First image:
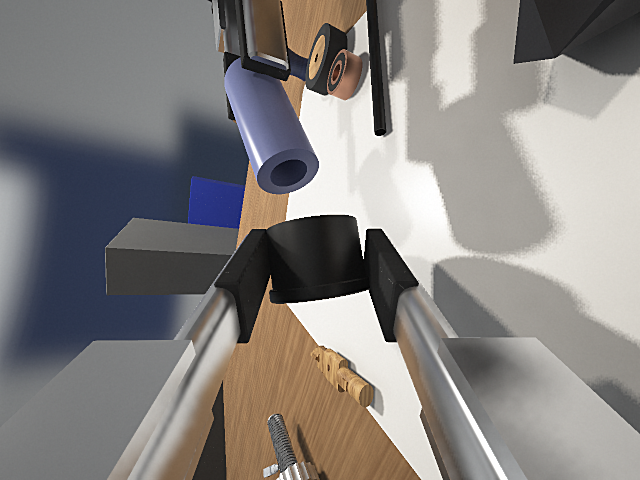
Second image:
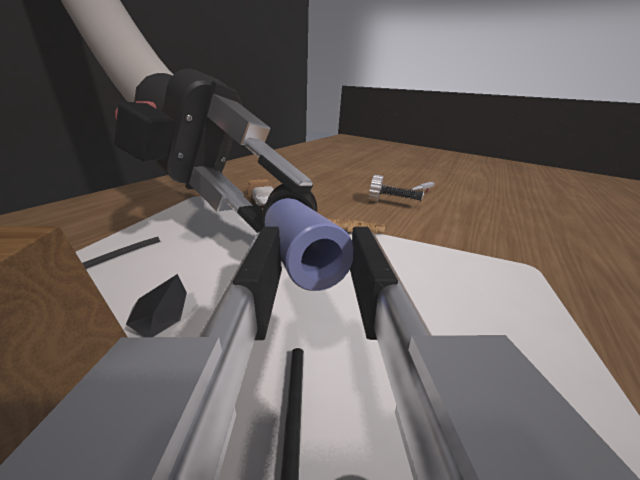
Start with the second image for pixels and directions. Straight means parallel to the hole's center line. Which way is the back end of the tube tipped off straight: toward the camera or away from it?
The back end is tipped toward the camera.
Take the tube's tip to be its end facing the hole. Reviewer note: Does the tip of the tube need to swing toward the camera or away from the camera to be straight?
The tip needs to swing 11° toward the camera.
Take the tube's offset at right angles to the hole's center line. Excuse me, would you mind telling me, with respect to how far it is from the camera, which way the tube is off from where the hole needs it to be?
Too near the camera
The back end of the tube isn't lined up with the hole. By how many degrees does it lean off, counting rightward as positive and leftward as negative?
+16°
